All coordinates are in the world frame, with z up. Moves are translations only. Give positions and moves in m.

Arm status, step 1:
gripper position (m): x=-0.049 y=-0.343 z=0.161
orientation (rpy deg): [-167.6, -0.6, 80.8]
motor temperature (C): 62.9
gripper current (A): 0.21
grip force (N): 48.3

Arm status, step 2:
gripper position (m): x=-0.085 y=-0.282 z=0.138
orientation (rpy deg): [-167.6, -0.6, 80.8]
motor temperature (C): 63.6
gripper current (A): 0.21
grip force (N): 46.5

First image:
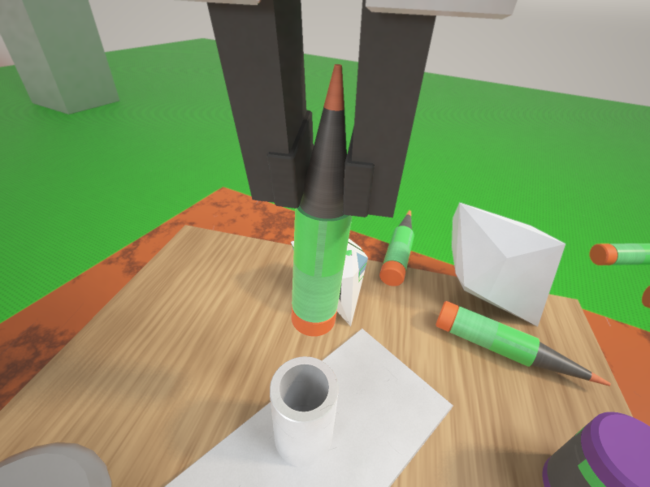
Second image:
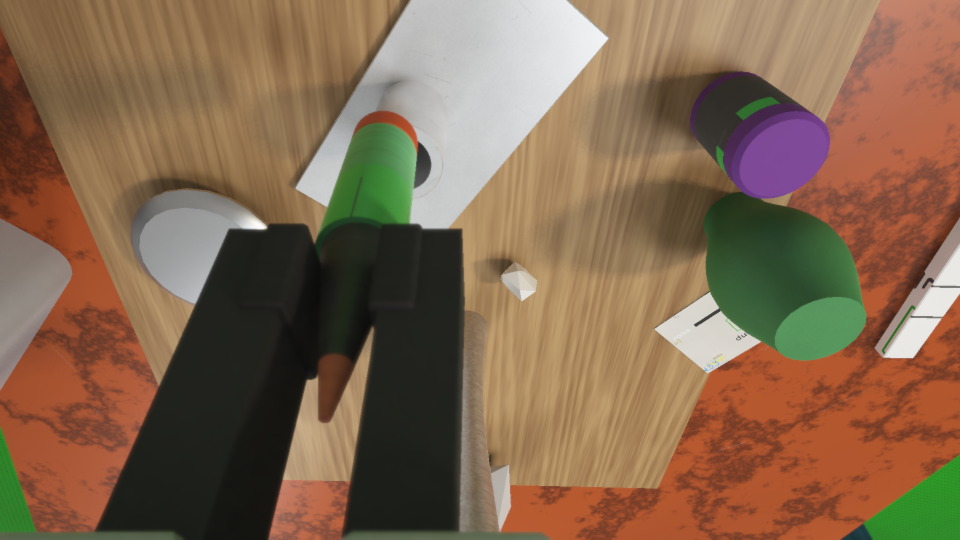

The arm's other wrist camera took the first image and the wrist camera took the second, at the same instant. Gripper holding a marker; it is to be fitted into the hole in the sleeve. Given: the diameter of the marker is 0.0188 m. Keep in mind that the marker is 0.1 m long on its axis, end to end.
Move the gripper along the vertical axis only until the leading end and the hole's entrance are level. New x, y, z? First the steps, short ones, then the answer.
Now at x=-0.085 y=-0.282 z=0.138
Move by x=0.000 y=0.000 z=-0.023
x: -0.085 + 0.000 = -0.085
y: -0.282 + 0.000 = -0.282
z: 0.138 - 0.023 = 0.115
Answer: x=-0.085 y=-0.282 z=0.115

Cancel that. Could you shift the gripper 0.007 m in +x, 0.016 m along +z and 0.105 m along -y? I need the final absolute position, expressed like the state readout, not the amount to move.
x=-0.078 y=-0.387 z=0.154
